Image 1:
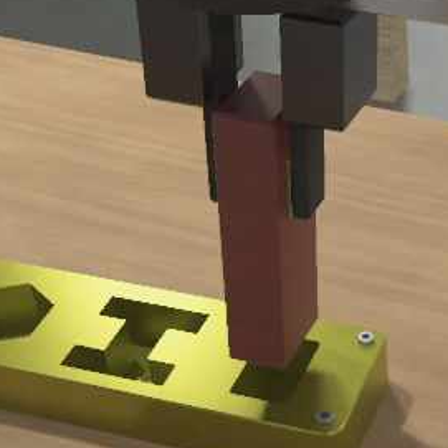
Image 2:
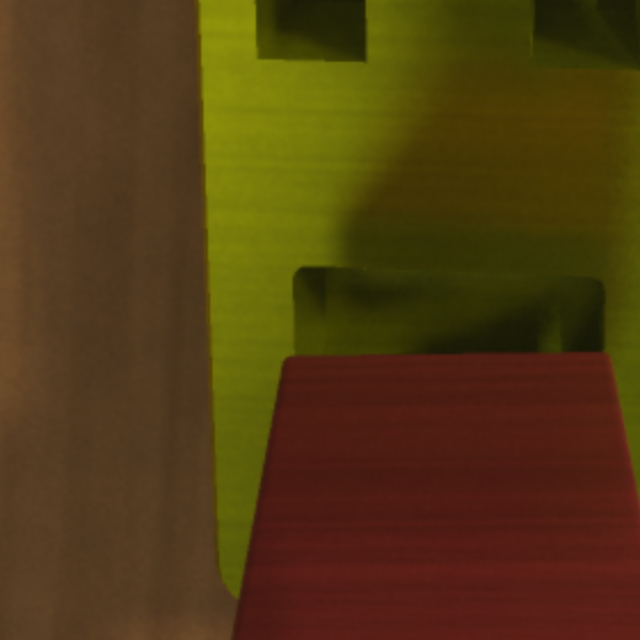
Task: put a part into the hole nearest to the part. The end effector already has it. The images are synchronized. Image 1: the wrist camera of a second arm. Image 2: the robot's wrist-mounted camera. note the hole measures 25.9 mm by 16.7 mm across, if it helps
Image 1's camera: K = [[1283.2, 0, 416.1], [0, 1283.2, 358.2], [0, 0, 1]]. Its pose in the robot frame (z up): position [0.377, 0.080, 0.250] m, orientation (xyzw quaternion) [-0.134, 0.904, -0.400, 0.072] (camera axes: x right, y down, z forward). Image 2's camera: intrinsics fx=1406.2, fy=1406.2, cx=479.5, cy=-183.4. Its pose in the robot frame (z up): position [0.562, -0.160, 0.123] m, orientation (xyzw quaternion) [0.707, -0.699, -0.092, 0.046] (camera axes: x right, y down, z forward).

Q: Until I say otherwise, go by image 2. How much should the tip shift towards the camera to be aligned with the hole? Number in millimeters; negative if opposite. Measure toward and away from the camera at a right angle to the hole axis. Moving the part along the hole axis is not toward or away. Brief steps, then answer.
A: Image 2: tip at (447, 437), hole at (447, 362)
Image 1: tip at (274, 339), hole at (275, 367)
Let g be the gap along the axis, d the offset away from image 2's camera, and s the offset to the right in image 2
s ≈ 0.8 mm
In image 2 it looks 5.3 mm out along the axis: 0.54 g + 0.84 d - 0.01 s = 5.3
In image 1 it looks 7.3 mm out along the axis: 0.74 g - 0.38 d + 0.55 s = 7.3
Solving: g = 9.4 mm, d = 0.3 mm
Answer: 0.3
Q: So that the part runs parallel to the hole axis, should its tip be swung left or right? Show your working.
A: Tip at (447, 437)
10 mm back along its center line: (448, 530)
If it were straight, that would be at (434, 526)
The difference has a component of 13.5 px right
At about 14.3 px/mm, that's 13.5 / 14.3 = 0.9 mm
Its tail end leans asin(0.9 / 10) = 5° that way, so its tip points left
Answer: Right
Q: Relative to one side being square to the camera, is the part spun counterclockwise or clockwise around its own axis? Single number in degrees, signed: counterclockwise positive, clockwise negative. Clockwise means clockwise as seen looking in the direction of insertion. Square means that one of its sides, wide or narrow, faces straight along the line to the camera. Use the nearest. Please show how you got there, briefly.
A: Across its tip, its midline runs from (296, 439) to (597, 435)
Square to the camera, that would run from (296, 439) to (597, 434)
So it's rolled about 0°
Answer: 0
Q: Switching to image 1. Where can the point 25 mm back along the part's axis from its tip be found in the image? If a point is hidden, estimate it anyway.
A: (271, 260)
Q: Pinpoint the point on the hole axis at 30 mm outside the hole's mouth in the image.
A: (264, 279)
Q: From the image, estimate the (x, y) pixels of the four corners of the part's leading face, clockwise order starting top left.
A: (267, 310), (314, 320), (282, 370), (232, 358)
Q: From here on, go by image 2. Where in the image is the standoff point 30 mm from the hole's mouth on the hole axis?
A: (405, 638)
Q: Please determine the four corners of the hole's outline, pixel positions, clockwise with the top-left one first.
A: (292, 265), (605, 277), (601, 459), (296, 444)
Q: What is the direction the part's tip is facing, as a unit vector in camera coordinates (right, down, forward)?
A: [-0.03, -0.22, 0.97]
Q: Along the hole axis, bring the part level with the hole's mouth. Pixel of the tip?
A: (457, 367)
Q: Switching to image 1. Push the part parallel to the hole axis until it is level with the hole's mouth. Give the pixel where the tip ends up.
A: (278, 365)
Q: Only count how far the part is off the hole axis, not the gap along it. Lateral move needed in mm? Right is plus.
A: -0.7 mm
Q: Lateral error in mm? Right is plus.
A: 0.7 mm
